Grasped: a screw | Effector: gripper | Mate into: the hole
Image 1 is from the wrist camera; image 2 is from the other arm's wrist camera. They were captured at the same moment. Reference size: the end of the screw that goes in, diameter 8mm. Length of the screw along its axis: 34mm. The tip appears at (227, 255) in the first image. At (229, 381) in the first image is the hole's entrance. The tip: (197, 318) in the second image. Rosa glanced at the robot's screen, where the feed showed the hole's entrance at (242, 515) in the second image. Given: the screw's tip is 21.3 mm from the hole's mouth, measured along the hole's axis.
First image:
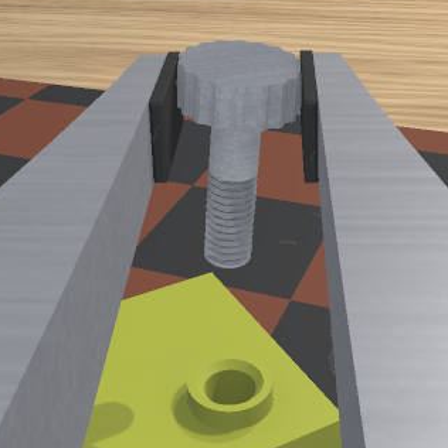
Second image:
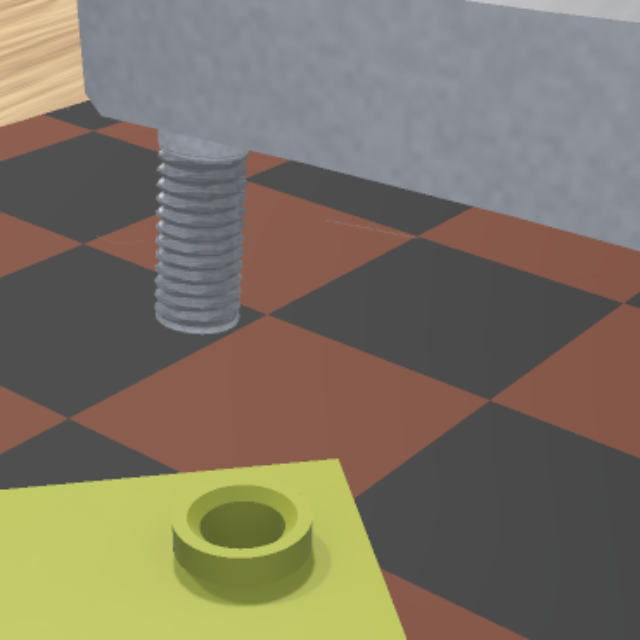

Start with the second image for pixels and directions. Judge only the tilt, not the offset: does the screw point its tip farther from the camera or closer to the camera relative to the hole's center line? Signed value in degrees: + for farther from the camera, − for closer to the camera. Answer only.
-4

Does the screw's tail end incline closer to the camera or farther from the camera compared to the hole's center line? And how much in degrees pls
4 deg farther

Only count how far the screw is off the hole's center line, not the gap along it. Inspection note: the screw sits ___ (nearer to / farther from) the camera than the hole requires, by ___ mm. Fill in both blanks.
Farther from, 1.7 mm

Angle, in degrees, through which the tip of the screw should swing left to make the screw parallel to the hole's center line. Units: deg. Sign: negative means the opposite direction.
-4

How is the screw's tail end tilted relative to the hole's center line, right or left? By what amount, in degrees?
4 deg right

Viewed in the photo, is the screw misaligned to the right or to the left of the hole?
Left

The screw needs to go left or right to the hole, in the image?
Right
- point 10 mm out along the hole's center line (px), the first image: (227, 329)
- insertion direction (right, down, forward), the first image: [0.04, 0.96, 0.28]
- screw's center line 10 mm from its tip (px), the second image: (201, 213)
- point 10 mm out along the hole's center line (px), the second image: (240, 431)
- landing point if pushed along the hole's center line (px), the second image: (205, 507)
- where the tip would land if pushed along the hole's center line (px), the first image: (231, 364)
